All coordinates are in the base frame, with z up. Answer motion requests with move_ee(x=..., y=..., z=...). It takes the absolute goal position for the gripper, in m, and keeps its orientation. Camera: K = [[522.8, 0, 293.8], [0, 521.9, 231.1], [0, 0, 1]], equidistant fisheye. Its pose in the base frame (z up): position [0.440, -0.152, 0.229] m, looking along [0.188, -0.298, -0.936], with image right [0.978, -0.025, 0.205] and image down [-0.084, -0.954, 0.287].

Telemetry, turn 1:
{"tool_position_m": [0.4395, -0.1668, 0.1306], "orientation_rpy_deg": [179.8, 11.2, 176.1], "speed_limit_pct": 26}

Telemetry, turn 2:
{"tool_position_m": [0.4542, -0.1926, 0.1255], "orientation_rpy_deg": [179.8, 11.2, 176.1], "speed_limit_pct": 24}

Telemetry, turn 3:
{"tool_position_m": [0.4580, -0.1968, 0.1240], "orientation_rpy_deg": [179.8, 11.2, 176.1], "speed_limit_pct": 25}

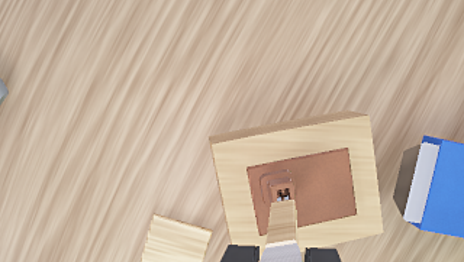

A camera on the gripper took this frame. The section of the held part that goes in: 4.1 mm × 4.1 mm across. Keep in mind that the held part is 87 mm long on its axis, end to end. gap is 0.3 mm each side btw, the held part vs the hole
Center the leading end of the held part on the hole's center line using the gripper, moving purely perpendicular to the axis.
move_ee(x=0.4590, y=-0.1955, z=0.1240)
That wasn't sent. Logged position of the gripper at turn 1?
[0.4395, -0.1668, 0.1306]
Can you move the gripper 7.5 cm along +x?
move_ee(x=0.5330, y=-0.1968, z=0.1240)
